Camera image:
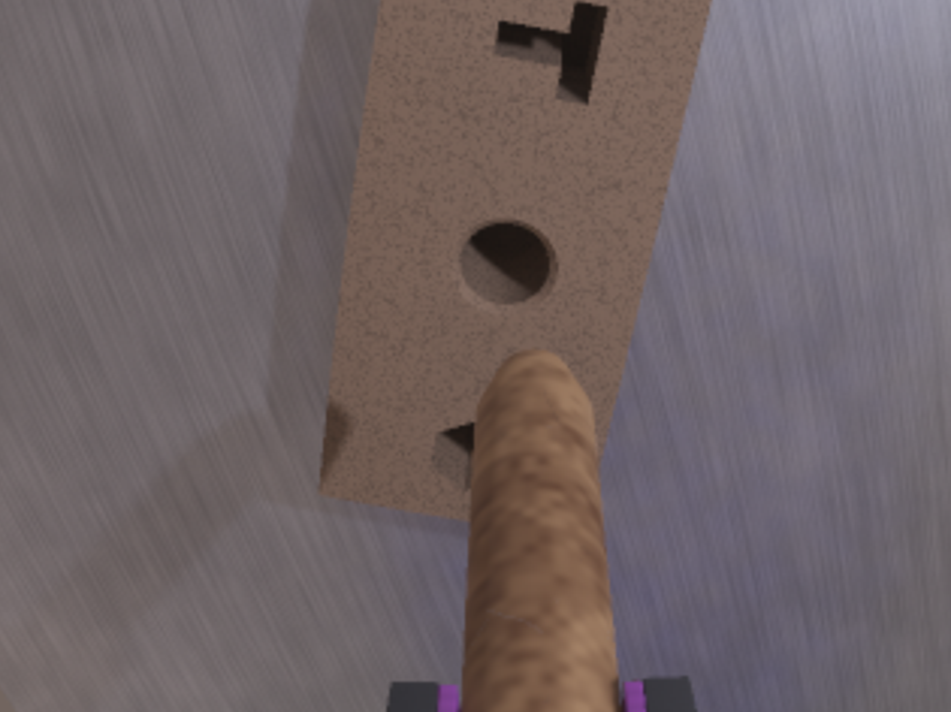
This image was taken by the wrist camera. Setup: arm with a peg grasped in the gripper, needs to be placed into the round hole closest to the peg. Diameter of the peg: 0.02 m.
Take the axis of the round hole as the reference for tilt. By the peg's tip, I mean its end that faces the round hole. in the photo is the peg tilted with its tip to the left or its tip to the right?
left
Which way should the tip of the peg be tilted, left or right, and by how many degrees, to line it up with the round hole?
Right, 2.3 degrees
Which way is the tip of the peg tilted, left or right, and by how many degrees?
Left, 2.3 degrees
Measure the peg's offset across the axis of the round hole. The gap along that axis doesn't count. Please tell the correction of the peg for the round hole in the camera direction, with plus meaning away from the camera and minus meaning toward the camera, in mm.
+11 mm
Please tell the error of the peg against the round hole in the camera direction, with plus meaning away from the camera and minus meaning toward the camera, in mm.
-11 mm
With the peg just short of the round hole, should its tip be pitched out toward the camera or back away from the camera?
Back away from the camera
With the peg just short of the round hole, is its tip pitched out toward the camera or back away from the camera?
Out toward the camera
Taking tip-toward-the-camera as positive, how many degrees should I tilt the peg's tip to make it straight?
-2.9 degrees
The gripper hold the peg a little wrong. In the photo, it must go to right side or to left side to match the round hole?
Left side
